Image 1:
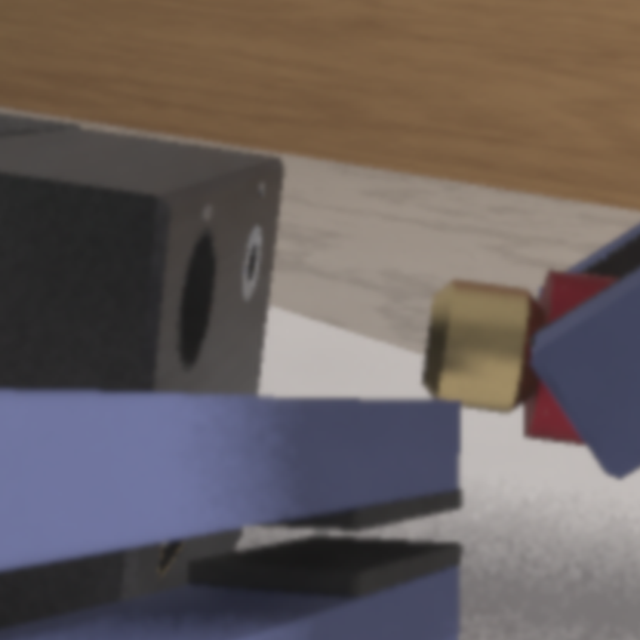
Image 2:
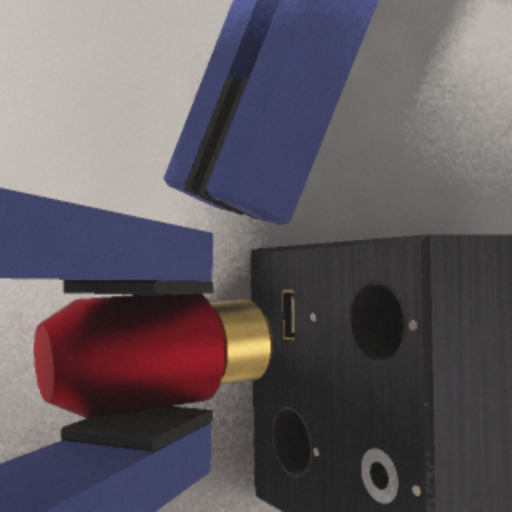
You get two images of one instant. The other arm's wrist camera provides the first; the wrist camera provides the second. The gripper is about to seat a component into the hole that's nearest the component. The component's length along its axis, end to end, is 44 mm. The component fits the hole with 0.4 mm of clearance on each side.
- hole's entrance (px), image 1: (197, 300)
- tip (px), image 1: (426, 338)
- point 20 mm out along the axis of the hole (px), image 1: (352, 324)
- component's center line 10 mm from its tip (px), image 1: (505, 349)
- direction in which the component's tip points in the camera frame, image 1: [-0.99, -0.14, 0.04]
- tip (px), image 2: (258, 338)
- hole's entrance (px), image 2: (375, 322)
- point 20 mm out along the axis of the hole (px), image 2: (299, 326)
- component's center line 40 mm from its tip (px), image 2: (66, 360)
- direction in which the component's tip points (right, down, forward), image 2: [0.91, -0.06, 0.40]
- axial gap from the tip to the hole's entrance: 29.4 mm
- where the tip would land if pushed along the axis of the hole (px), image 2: (373, 331)
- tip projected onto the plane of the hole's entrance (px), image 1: (200, 303)
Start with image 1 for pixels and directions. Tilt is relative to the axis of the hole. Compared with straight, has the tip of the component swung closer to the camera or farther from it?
closer
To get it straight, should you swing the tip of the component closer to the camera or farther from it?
farther
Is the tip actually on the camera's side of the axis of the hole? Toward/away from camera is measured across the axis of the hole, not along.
no
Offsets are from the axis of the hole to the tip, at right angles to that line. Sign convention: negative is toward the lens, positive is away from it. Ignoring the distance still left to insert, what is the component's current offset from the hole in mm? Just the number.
2.2
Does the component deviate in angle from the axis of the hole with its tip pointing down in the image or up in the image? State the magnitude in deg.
down, 1°
